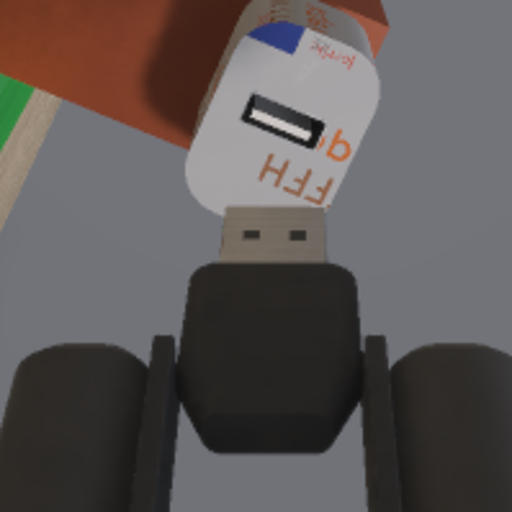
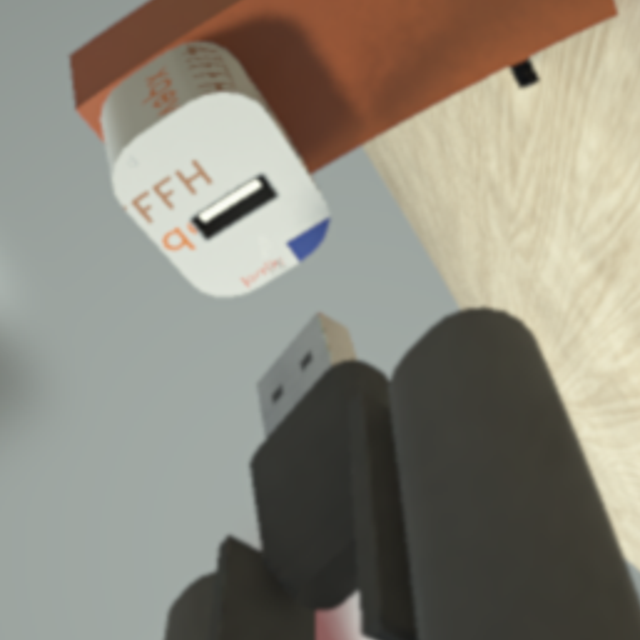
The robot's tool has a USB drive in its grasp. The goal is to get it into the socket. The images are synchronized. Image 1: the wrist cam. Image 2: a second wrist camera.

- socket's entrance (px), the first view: (283, 121)
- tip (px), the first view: (275, 220)
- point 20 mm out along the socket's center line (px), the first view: (282, 176)
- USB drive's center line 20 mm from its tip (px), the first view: (271, 340)
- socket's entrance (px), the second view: (234, 207)
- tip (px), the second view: (301, 355)
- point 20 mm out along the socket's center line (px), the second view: (266, 288)
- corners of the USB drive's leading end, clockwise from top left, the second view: (317, 309), (348, 327), (286, 399), (255, 383)
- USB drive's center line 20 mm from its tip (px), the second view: (329, 476)
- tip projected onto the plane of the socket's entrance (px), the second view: (239, 204)
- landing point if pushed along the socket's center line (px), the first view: (278, 119)
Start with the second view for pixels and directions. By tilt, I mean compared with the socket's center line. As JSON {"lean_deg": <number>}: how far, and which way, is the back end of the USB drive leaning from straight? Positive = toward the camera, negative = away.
{"lean_deg": 8}
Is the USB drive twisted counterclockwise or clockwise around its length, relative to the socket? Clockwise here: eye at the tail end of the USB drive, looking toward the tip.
counterclockwise
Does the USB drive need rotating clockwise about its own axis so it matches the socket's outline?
yes
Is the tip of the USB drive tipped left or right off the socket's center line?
right
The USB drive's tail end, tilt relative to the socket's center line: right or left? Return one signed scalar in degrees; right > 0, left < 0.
-5
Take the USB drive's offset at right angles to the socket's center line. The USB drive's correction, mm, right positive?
-0.8 mm
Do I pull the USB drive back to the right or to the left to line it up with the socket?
left
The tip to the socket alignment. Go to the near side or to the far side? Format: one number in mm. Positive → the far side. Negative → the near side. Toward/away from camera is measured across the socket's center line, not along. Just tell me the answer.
0.1
